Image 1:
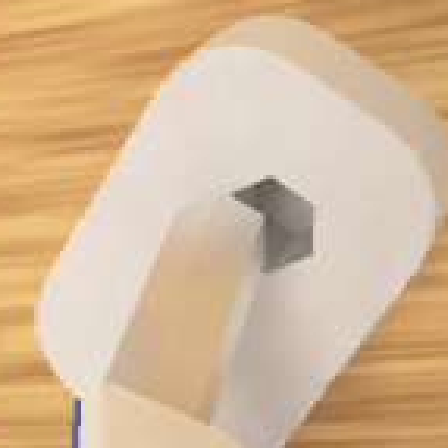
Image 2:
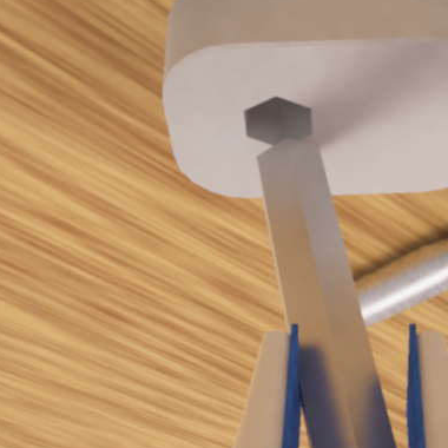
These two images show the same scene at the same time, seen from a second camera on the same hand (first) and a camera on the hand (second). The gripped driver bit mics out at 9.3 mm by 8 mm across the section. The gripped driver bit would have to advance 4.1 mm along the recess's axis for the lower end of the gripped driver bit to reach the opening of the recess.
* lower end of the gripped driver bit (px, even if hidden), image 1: (222, 230)
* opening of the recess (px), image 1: (268, 225)
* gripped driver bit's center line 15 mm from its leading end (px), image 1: (186, 325)
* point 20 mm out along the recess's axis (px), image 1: (206, 308)
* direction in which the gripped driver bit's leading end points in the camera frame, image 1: [0.26, -0.60, 0.76]
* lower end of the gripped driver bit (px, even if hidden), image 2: (288, 163)
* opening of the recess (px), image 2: (278, 122)
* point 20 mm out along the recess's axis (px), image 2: (279, 249)
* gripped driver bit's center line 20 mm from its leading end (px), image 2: (312, 272)
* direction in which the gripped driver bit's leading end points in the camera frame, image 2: [-0.18, -0.70, 0.69]
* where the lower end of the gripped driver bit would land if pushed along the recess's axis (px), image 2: (288, 139)
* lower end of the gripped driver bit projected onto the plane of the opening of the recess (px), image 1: (234, 215)
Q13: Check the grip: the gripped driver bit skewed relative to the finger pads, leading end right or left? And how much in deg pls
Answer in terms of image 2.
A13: 11° left
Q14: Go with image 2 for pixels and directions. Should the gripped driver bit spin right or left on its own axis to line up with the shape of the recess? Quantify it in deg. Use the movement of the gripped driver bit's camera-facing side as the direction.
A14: 0°
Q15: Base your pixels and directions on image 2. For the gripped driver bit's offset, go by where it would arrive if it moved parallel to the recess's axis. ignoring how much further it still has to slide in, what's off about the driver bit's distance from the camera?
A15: it's too far
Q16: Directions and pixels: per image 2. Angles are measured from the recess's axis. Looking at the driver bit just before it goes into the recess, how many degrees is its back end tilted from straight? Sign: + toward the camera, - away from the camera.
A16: +10°
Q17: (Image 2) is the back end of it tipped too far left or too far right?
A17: right
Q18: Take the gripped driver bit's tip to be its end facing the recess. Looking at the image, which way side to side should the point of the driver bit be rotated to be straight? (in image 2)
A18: Right
